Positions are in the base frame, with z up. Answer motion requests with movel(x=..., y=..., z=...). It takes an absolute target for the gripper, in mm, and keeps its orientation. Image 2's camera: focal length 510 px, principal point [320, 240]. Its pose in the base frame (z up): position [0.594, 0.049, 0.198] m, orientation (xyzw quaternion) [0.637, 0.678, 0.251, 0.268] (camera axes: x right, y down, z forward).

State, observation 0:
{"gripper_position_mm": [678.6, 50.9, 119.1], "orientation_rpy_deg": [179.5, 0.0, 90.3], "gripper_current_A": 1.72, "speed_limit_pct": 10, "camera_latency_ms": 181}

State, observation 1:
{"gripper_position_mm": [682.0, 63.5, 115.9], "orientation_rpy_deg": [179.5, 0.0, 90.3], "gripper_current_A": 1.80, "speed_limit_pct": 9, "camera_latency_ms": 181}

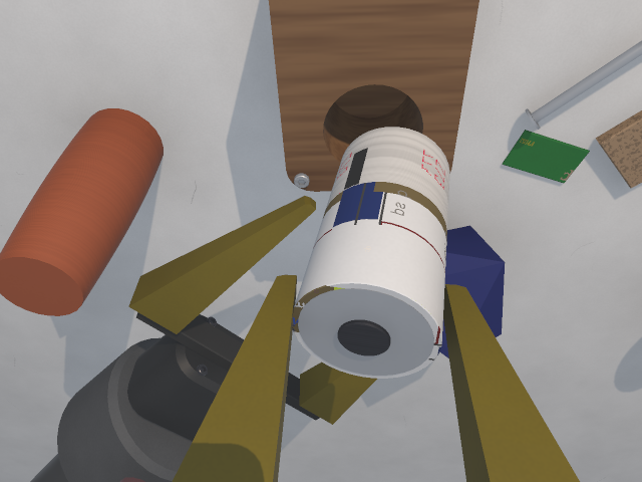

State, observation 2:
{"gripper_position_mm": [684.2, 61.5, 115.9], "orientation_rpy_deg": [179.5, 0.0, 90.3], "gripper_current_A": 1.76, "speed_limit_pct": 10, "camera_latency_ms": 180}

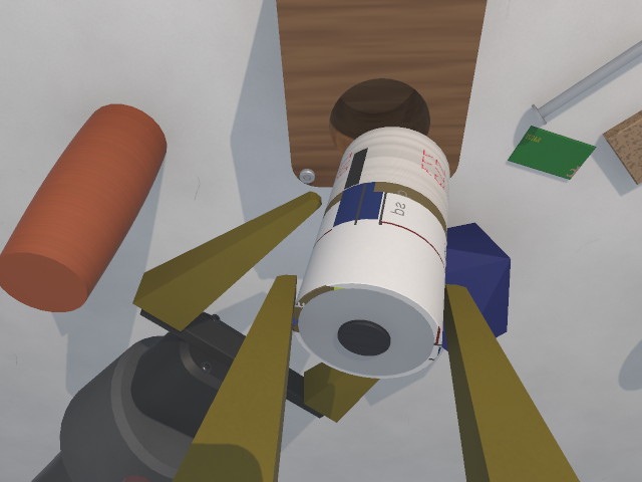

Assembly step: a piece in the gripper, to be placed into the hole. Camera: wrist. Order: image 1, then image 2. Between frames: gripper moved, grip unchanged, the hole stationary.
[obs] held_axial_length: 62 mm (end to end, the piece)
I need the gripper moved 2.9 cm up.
movel(x=684.2, y=61.5, z=144.9)
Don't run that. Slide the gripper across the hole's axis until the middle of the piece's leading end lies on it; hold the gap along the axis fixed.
movel(x=681.8, y=57.7, z=115.9)
